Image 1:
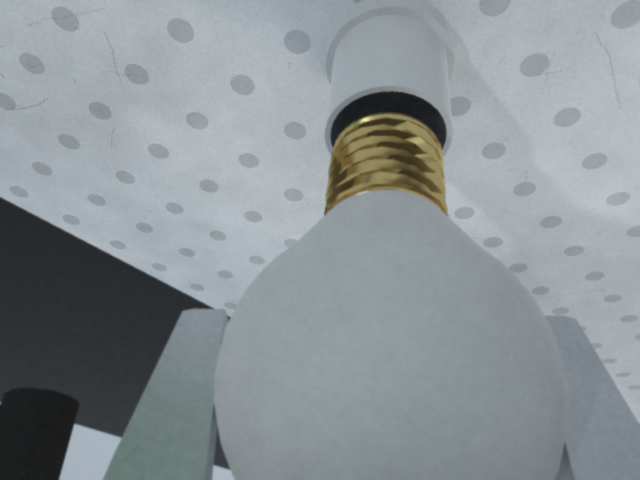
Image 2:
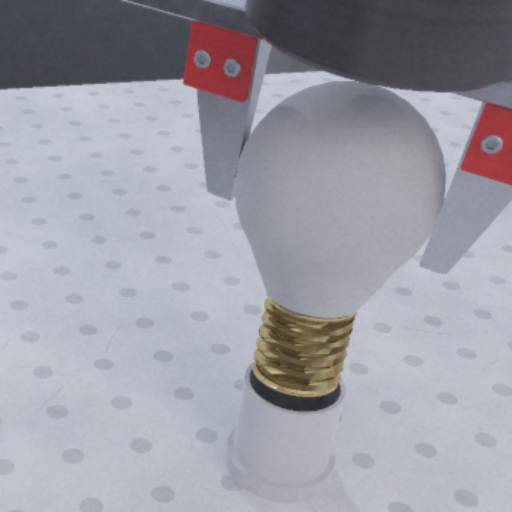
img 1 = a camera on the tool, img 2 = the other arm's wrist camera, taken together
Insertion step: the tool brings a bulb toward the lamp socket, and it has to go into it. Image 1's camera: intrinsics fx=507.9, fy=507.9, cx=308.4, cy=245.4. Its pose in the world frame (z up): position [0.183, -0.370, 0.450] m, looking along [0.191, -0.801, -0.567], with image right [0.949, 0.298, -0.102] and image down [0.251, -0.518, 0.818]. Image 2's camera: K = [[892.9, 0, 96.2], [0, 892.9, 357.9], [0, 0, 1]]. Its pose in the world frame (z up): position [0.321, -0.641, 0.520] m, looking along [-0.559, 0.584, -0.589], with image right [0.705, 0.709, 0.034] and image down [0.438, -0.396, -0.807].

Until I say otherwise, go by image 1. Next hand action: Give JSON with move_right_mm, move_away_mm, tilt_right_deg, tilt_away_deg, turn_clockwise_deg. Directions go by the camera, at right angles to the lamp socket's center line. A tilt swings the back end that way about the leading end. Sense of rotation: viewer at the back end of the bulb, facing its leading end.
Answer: {"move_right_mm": 0.3, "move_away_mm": -2.0, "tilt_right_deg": 0, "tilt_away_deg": 7, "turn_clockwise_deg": 0}
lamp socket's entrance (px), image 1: (387, 138)
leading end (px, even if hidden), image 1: (385, 156)
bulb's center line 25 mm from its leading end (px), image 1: (384, 234)
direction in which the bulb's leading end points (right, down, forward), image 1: [0.11, -0.75, 0.66]
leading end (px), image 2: (294, 375)
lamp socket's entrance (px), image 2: (294, 382)
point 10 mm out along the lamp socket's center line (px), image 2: (300, 355)
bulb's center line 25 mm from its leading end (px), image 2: (311, 299)
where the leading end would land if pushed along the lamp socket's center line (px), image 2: (292, 386)
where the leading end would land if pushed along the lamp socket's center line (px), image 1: (386, 144)

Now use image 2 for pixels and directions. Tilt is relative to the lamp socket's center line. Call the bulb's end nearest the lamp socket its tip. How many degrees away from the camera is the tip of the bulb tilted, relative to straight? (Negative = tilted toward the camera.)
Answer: -6.5°

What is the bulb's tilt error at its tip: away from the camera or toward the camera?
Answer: The tip is off by 6.5° toward the camera.
